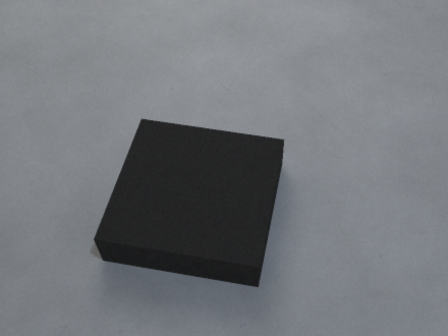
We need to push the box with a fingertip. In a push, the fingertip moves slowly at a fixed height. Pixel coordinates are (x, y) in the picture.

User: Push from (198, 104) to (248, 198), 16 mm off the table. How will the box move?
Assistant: It slides, and turns clockwise by about 35° (seen from above).
